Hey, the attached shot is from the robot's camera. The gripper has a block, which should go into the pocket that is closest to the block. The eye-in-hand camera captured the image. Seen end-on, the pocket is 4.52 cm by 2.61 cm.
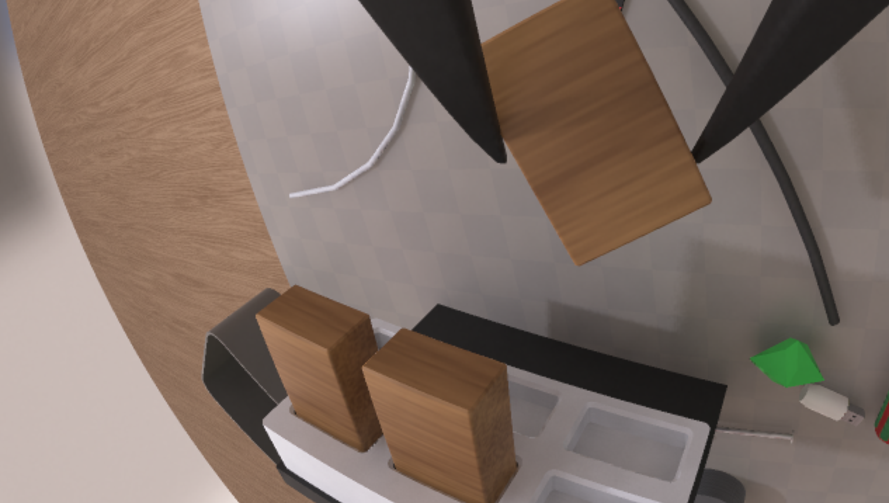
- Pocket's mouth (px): [629, 440]
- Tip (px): [640, 221]
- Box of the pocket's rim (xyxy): [565, 403, 690, 479]
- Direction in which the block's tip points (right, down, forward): [0.47, 0.84, 0.27]
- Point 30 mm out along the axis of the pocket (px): [635, 391]
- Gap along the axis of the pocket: 100.2 mm
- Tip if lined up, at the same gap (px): [654, 227]
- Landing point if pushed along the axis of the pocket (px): [619, 433]
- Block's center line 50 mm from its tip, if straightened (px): [651, 57]
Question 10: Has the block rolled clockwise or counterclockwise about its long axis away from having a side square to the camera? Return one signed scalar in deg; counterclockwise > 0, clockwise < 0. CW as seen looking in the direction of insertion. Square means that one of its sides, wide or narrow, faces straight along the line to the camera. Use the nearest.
-4
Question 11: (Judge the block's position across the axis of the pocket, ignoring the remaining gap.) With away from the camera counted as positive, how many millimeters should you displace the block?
-2.9 mm
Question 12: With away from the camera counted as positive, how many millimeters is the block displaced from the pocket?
2.9 mm
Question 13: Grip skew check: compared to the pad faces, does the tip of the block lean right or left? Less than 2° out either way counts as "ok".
Right
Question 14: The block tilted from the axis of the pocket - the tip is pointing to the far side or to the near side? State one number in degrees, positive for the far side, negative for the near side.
-5
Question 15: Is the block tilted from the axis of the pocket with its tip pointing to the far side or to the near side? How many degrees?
Near side, 5°
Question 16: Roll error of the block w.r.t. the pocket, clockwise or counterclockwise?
Counterclockwise
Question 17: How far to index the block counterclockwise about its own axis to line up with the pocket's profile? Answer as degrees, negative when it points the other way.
-24
